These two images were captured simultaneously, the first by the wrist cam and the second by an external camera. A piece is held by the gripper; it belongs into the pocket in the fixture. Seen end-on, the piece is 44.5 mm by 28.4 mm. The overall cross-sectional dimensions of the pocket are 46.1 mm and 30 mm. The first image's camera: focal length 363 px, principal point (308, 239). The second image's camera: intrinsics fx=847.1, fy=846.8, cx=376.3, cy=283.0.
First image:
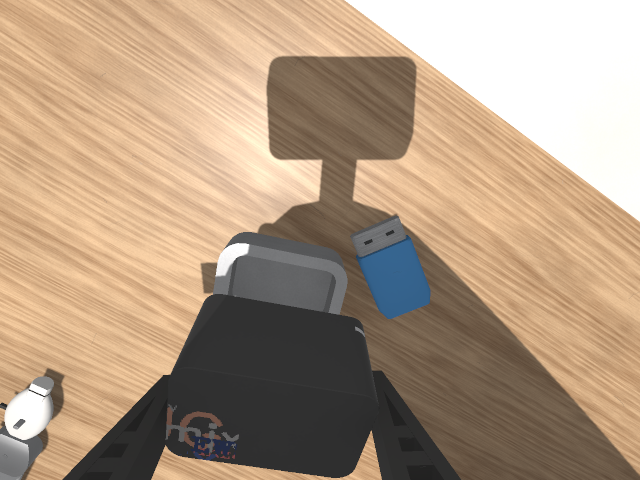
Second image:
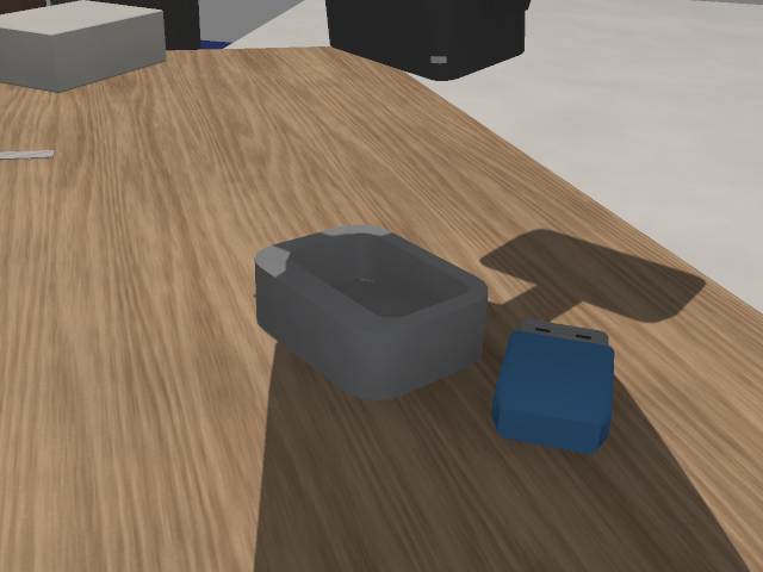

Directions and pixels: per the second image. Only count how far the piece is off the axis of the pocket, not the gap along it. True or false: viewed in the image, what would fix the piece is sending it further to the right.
False
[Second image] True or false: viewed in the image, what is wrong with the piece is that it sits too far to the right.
True
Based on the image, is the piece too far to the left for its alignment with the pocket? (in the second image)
No
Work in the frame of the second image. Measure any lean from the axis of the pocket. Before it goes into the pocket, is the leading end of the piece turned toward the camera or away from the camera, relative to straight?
away
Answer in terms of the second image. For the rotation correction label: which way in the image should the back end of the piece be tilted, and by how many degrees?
Right, 6°
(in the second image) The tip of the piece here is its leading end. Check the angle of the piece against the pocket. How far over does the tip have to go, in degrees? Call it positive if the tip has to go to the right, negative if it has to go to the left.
-6°
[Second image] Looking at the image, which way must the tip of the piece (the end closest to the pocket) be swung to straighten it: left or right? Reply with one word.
left
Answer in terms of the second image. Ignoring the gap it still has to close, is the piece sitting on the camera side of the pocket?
No
